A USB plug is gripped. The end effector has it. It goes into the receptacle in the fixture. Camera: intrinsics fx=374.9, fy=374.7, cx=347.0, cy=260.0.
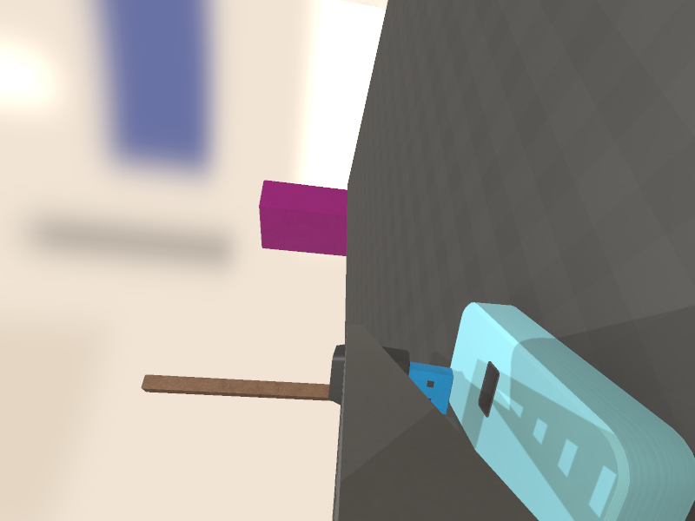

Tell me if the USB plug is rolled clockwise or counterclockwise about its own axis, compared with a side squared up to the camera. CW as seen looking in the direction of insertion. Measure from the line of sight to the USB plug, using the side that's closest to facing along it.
Clockwise

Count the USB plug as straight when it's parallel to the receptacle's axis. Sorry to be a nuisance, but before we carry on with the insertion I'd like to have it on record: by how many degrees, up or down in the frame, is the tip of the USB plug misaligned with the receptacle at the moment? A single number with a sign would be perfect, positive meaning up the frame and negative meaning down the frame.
-6.2°

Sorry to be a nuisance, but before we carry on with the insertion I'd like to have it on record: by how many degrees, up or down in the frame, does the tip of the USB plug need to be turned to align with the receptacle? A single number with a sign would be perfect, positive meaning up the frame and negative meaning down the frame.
+6.2°

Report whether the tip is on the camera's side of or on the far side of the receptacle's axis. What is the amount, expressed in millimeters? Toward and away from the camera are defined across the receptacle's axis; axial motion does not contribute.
7.7 mm to the far side

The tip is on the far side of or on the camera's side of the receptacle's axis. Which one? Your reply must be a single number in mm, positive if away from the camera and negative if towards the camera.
7.7

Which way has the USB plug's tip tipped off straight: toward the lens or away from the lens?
Toward the lens, by 12.0°.

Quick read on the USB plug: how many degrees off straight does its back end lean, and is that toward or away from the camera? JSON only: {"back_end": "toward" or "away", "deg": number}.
{"back_end": "away", "deg": 12.0}
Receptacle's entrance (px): (488, 389)
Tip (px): (449, 391)
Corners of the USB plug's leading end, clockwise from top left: (451, 367), (454, 376), (446, 415), (444, 405)
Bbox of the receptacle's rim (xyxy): [479, 362, 498, 416]
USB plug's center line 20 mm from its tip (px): (377, 379)
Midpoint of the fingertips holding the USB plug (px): (351, 366)
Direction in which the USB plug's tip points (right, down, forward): [0.99, 0.13, -0.11]
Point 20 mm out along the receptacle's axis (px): (414, 385)
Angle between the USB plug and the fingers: 100.2 deg
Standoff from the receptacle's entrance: 7.5 mm
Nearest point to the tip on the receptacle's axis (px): (461, 387)
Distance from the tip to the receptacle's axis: 7.8 mm
